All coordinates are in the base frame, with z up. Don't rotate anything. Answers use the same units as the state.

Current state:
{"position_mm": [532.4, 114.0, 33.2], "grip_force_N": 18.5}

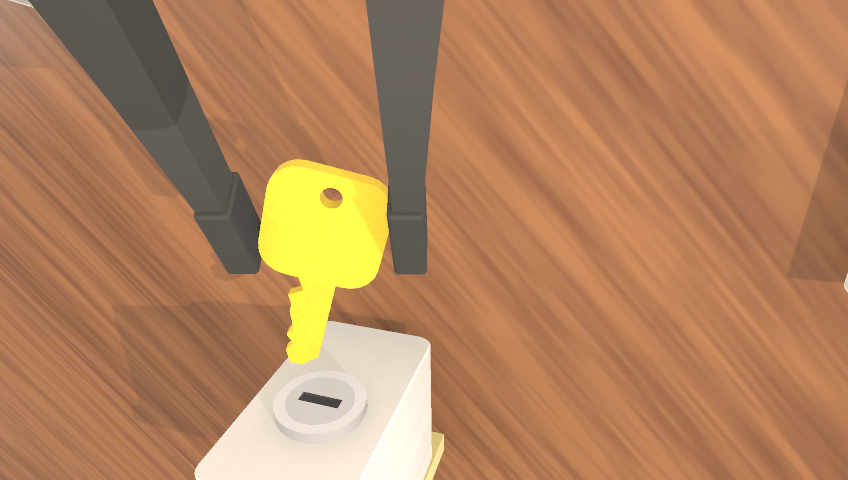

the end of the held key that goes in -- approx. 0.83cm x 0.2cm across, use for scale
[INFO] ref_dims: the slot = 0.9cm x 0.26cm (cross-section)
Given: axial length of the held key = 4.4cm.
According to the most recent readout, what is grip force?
18.5 N
